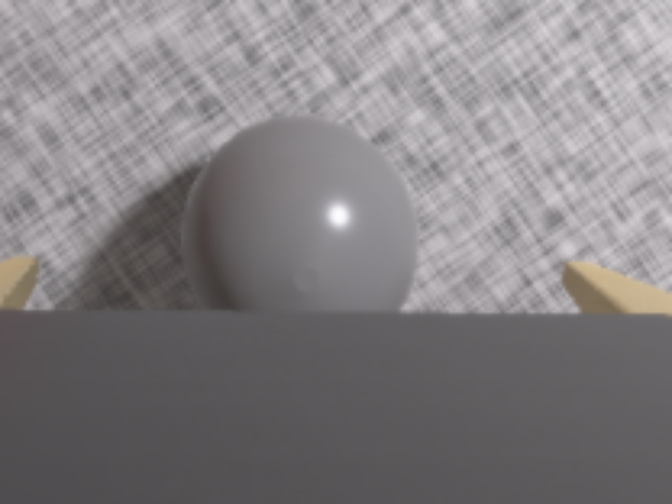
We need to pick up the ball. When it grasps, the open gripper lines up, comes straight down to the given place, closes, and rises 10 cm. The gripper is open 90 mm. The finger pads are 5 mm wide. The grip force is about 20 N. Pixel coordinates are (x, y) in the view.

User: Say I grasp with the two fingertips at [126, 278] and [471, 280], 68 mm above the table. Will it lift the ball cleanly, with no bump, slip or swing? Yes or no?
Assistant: No
